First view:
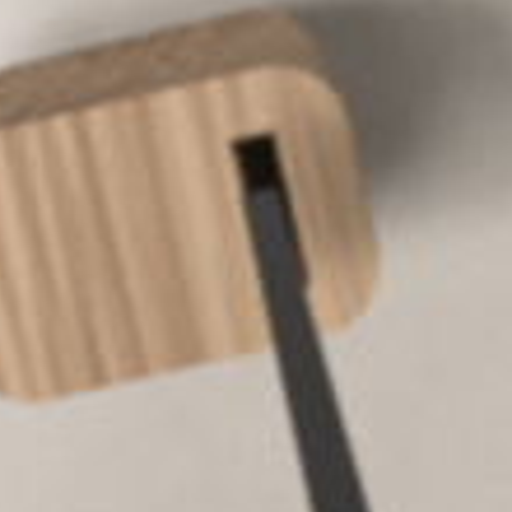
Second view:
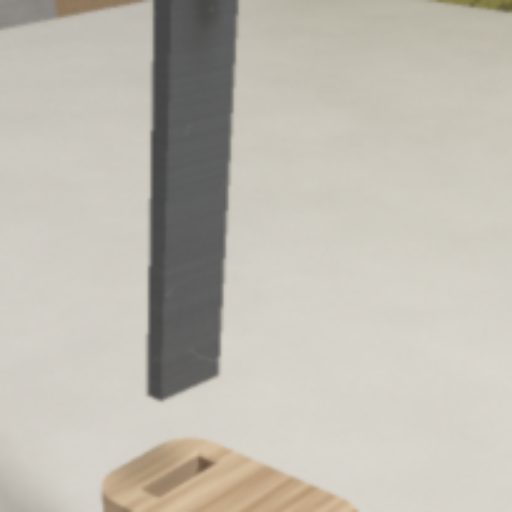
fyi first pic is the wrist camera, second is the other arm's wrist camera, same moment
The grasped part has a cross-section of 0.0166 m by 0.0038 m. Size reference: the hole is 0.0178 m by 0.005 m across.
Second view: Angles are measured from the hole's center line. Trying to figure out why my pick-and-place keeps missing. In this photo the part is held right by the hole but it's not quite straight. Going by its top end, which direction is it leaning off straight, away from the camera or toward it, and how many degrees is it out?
Away from the camera, 3°

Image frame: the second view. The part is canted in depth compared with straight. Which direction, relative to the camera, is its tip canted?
Toward the camera

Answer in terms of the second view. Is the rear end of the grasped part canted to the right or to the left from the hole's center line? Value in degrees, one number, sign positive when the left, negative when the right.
-1

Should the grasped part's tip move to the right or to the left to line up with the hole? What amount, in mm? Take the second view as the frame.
left, 1 mm

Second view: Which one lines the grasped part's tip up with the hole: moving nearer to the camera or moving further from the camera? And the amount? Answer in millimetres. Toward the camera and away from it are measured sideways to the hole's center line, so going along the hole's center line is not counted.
further, 1 mm
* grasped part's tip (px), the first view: [275, 270]
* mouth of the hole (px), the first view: [272, 214]
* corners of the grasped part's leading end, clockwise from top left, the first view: [239, 195], [276, 187], [311, 345], [274, 353]
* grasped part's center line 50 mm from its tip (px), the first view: [333, 501]
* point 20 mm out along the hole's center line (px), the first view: [284, 268]
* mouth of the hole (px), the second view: [178, 474]
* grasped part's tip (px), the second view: [183, 386]
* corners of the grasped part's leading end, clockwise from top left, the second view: [146, 396], [204, 370], [219, 376], [161, 402]
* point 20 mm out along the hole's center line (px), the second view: [179, 384]
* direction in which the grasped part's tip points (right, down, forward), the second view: [-0.02, 0.87, 0.50]
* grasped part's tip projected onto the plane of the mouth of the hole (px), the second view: [182, 475]
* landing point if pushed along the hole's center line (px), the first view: [263, 215]
